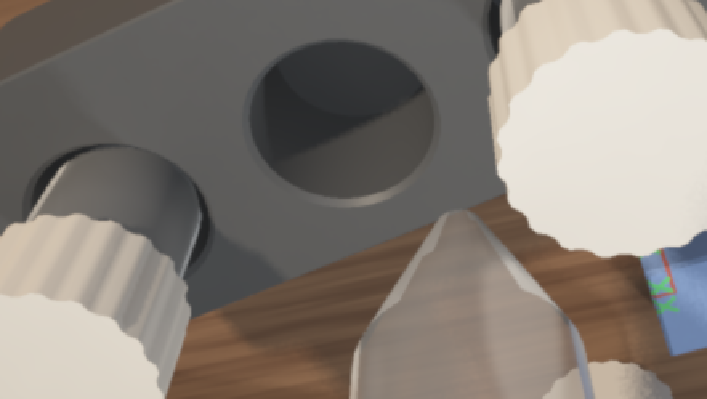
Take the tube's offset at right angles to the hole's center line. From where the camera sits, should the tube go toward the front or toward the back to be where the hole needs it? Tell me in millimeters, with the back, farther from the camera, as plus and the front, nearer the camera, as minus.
+1.2 mm
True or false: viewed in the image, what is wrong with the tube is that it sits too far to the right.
True
